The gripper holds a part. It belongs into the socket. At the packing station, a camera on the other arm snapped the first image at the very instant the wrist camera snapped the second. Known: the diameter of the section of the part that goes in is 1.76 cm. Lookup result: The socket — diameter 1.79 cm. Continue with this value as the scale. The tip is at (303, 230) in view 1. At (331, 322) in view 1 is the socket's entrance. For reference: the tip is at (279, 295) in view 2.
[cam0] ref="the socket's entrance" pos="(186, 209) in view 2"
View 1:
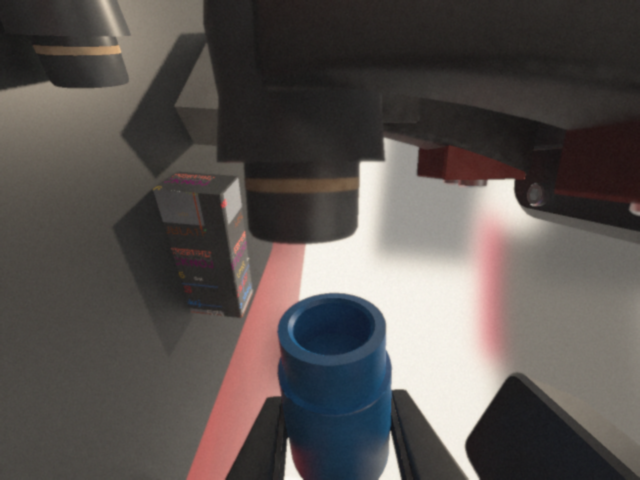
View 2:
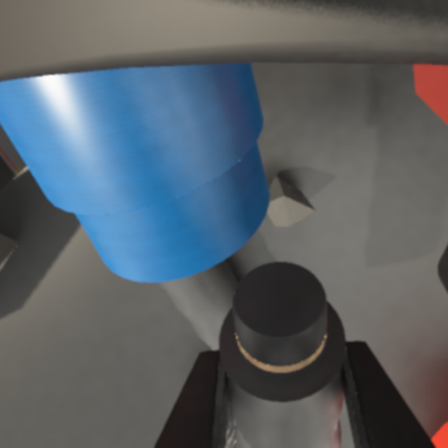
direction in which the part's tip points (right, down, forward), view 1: [0.01, 0.97, 0.26]
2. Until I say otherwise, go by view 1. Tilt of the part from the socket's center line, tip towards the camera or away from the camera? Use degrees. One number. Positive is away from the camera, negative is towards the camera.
-8
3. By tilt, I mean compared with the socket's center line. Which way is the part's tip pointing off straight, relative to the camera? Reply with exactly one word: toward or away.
toward
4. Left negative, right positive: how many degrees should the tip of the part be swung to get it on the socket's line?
4°
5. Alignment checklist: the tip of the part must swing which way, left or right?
right
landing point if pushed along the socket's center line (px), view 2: (248, 184)
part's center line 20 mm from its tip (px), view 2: (283, 363)
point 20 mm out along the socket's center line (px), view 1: (325, 241)
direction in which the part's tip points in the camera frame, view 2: [-0.06, -0.90, -0.44]
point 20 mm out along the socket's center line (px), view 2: (221, 298)
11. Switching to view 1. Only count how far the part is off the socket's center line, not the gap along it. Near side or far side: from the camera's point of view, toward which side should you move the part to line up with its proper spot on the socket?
Far side
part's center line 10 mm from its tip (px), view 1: (302, 167)
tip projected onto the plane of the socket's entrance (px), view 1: (315, 353)
